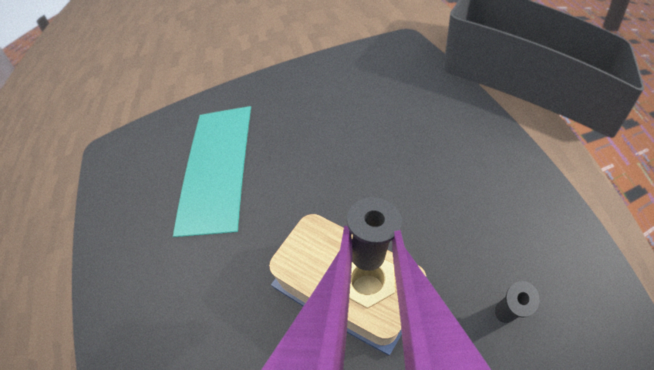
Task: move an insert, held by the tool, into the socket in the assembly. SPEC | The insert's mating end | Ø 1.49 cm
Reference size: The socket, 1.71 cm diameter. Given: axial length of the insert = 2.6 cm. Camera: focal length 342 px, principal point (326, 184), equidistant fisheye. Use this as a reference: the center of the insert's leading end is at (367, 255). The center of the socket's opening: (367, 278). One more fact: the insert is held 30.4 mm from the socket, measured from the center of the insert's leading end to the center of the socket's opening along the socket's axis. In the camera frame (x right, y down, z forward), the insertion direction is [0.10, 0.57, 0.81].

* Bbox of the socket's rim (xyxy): [350, 262, 384, 294]
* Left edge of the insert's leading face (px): (350, 254)
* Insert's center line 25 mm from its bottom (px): (374, 220)
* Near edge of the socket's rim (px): (367, 294)
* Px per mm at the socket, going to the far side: 1.8
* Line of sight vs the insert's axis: 31°
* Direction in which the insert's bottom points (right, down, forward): [0.00, 0.67, 0.74]
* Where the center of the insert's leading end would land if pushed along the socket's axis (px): (367, 278)
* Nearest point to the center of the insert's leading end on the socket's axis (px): (367, 254)
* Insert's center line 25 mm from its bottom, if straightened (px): (367, 228)
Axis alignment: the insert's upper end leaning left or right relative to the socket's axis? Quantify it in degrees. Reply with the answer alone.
Right, 5°
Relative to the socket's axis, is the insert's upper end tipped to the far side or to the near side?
Far side
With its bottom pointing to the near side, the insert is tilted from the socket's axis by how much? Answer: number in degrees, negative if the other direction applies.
7
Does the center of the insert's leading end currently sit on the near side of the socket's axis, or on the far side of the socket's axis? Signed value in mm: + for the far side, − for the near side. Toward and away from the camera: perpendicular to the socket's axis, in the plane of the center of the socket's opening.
-0.4
